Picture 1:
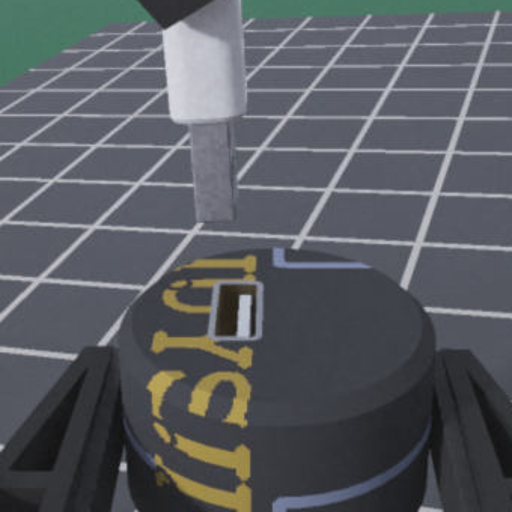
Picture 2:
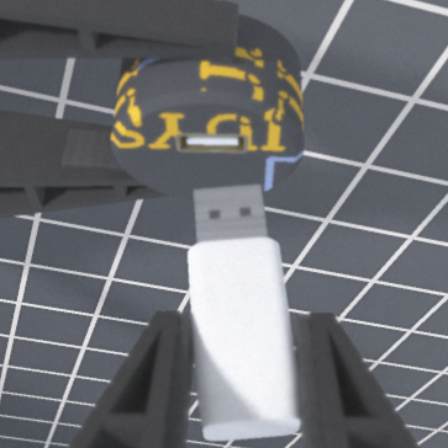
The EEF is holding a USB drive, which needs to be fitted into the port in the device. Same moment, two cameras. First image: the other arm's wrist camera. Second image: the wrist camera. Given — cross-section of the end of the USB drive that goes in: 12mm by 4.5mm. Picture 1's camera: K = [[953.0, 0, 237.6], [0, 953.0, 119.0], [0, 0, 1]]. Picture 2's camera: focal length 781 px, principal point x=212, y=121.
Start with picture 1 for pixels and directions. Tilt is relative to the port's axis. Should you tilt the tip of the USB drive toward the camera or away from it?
away
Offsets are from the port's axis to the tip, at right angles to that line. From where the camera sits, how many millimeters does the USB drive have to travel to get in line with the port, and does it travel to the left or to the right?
1.9 mm, to the right
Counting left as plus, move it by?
-1.9 mm
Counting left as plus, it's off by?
1.9 mm
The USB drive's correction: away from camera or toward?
Toward the camera.
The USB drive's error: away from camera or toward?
Away from the camera.
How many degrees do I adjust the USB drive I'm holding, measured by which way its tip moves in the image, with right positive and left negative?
-3°
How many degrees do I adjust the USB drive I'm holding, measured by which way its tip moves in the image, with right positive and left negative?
-3°
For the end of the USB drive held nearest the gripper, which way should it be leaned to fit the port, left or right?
right
